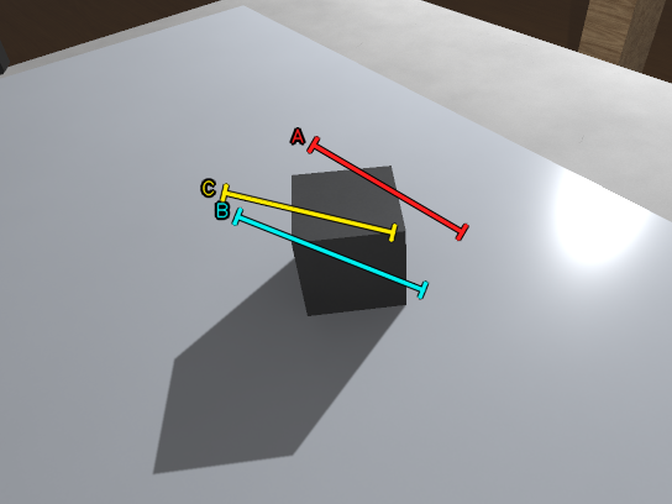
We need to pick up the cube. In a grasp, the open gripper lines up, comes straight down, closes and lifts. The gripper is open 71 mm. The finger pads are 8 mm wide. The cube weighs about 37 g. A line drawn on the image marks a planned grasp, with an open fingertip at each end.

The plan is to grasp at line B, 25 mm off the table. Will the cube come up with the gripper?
No
